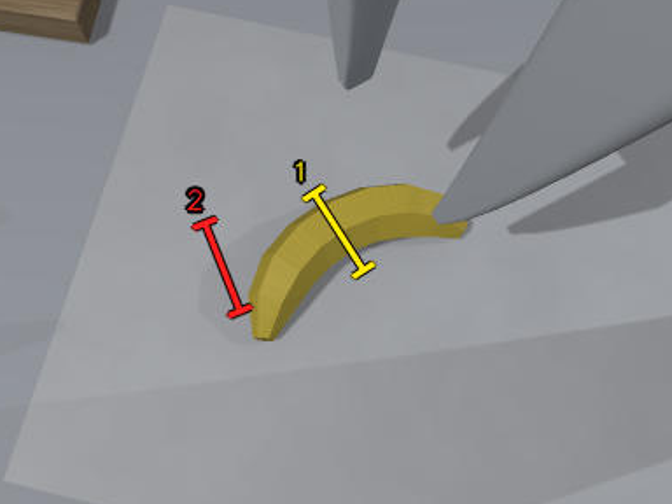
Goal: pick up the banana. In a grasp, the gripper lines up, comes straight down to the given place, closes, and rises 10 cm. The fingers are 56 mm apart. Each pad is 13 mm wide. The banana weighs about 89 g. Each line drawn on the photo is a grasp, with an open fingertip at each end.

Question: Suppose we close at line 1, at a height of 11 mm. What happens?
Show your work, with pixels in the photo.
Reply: Open fingertips: [313, 193] and [363, 270]
Way in: clear.
The fingers overlap it by 20 mm from their tips.
Width at the pads: 35 mm
Once gripped, the pads press on it head-on.
Weight: about 89 g
Center of mass: [343, 238], 8 mm horizontally from the middle of where it's gripped
The pads can hold that.
Answer: It's held firmly, and lifts cleanly.
